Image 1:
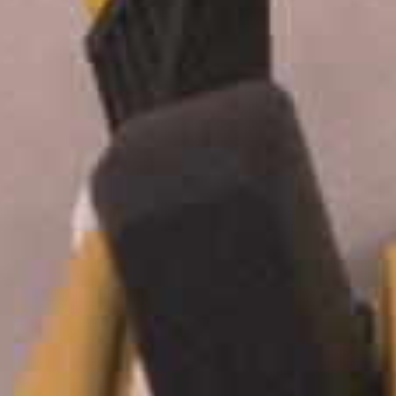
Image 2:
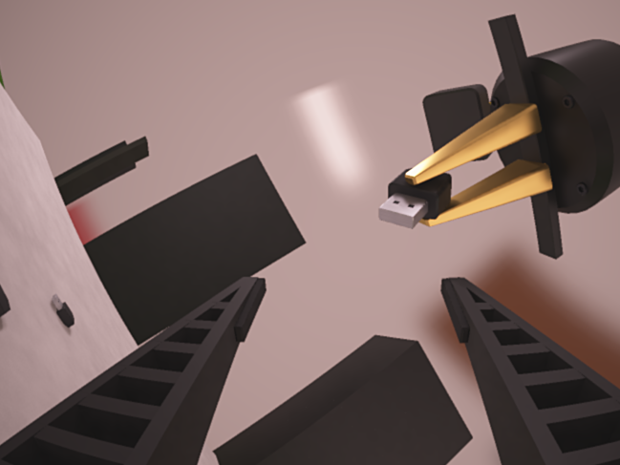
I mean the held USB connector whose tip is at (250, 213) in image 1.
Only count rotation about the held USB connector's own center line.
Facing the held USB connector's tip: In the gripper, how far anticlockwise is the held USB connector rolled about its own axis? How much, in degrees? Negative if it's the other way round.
-20

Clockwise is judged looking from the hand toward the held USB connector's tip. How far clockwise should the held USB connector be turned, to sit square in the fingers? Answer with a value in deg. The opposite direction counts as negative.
20

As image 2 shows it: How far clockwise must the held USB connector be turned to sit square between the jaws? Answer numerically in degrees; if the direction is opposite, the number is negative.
-20

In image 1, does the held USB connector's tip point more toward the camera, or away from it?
Away
